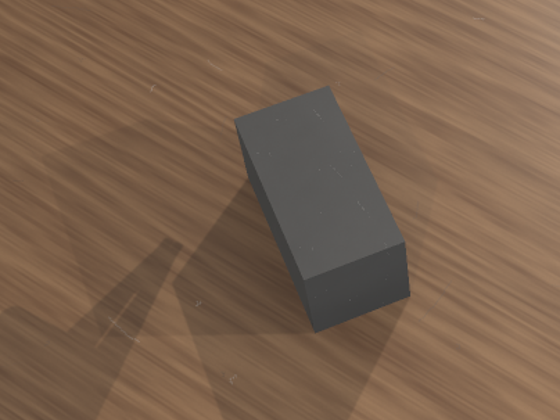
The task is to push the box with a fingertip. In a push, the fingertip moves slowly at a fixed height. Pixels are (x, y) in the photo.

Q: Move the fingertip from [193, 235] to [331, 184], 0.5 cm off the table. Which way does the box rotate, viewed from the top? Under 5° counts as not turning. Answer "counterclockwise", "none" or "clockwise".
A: clockwise
